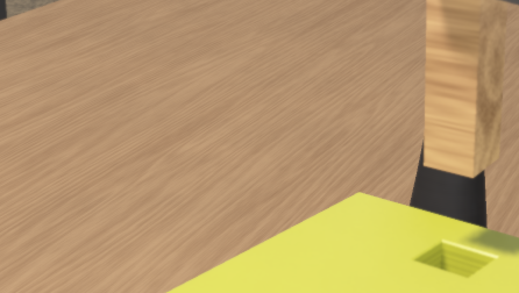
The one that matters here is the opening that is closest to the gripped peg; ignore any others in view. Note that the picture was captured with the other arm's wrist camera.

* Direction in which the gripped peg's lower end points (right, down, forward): [0.11, 0.89, 0.44]
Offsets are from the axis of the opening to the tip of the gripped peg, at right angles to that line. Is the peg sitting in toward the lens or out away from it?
out
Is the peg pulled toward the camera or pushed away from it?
pushed
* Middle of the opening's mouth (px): [454, 258]
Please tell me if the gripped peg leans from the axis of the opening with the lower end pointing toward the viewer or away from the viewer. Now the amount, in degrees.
5° away
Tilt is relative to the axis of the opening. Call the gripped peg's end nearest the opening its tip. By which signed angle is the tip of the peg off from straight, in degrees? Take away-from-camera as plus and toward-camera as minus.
+5°
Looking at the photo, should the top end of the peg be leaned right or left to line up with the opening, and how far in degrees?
Right, 3°
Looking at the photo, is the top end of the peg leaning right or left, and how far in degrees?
Left, 3°
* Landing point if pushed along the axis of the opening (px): [453, 249]
